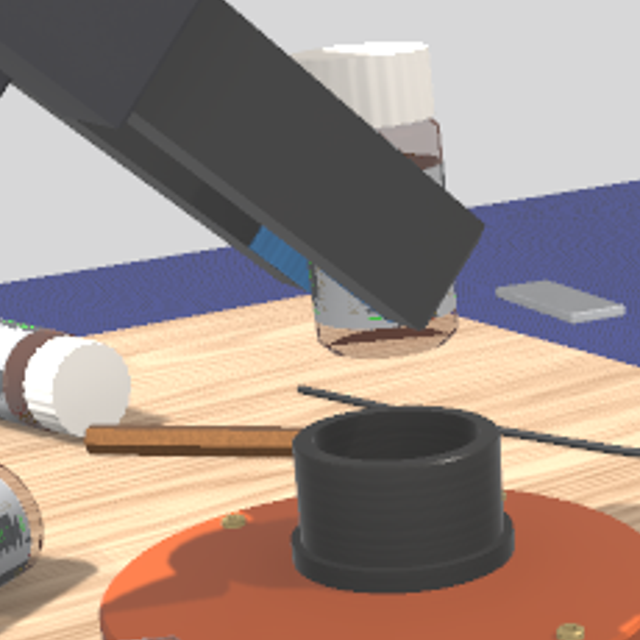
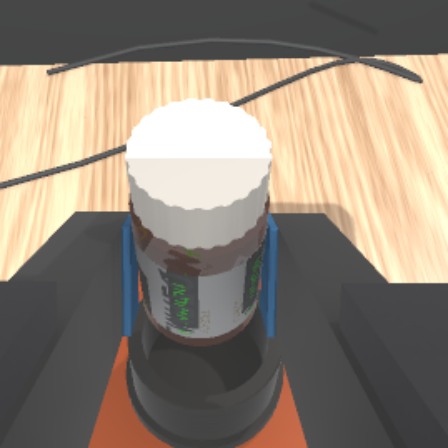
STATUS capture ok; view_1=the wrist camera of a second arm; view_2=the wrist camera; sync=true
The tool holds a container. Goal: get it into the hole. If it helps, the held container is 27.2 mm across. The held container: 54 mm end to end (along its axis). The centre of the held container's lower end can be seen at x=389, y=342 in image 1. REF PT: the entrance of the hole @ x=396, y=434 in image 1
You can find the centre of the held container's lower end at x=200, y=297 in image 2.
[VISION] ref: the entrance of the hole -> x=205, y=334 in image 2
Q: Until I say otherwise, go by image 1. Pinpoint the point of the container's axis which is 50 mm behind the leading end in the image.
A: x=359, y=72
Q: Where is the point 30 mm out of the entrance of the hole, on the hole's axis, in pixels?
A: x=385, y=282
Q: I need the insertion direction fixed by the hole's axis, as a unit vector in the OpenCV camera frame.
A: [0.03, 0.92, 0.40]
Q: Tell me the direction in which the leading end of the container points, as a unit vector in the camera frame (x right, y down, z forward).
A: [0.07, 0.91, 0.41]
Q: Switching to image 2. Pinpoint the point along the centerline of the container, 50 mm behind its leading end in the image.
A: x=198, y=164
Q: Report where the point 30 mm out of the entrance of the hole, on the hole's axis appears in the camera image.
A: x=207, y=272
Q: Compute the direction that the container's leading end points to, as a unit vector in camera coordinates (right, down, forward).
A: [-0.01, 0.60, 0.80]
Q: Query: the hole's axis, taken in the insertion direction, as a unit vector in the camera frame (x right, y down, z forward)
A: [-0.02, 0.63, 0.77]
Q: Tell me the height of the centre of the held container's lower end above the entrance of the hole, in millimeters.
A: 18.0 mm
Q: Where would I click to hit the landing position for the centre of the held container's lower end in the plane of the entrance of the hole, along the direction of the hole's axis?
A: x=200, y=332
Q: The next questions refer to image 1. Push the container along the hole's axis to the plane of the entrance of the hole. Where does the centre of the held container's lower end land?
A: x=395, y=431
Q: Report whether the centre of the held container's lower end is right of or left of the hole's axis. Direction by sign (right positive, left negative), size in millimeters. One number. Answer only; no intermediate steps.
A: -0.2
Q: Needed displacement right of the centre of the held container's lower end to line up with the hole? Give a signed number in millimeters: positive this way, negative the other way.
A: +0.2
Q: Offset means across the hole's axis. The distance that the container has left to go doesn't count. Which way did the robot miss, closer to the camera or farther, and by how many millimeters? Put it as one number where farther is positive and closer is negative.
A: +1.6 mm
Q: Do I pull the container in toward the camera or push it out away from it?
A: Pull it in toward the camera, 1.6 mm.
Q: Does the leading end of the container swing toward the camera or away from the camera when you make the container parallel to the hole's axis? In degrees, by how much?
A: toward, 1 deg
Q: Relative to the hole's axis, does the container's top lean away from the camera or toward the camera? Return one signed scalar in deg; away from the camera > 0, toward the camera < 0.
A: -1
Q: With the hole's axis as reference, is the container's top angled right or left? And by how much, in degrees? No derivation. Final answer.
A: left, 2 deg
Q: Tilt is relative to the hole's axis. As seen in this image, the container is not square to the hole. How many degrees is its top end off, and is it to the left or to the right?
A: 2 degrees, to the left
